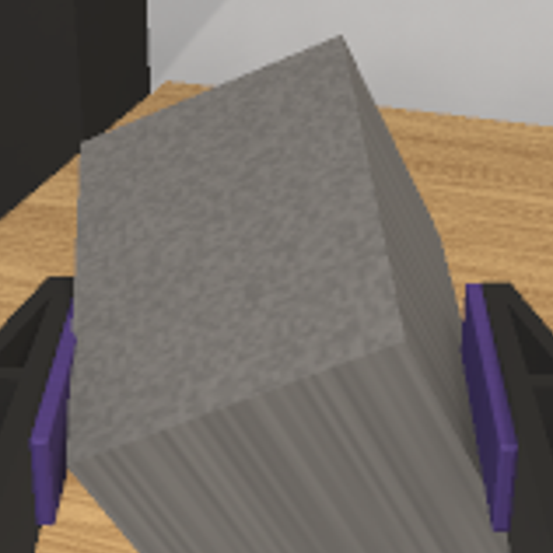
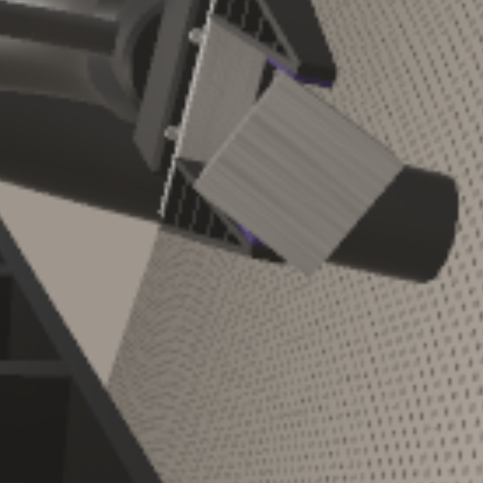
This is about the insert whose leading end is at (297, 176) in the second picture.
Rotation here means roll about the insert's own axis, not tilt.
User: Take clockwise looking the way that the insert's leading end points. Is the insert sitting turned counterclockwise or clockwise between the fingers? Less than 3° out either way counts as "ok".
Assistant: counterclockwise
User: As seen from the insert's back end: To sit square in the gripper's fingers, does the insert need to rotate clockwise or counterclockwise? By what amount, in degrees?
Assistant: clockwise, 24°
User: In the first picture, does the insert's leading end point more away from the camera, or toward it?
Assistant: away
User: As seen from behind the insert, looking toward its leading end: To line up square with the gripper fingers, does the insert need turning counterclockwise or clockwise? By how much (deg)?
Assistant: clockwise, 24°
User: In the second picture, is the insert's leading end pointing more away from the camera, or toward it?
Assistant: toward
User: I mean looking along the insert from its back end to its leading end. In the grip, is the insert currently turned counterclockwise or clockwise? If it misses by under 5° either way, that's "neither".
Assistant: counterclockwise
